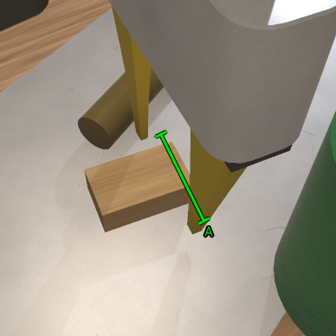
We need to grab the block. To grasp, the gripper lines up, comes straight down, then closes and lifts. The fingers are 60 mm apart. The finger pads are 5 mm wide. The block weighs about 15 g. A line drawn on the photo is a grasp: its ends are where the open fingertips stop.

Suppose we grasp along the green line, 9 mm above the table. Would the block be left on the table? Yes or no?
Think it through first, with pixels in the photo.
Open fingertips: (160, 134) and (203, 220)
Way in: clear.
The fingers overlap it by 8 mm from their tips.
Width at the pads: 29 mm
Once gripped, the pads press on it head-on.
Weight: about 15 g
Center of mass: (139, 185), 24 mm horizontally from the middle of where it's gripped
The pads can hold that.
Answer: No
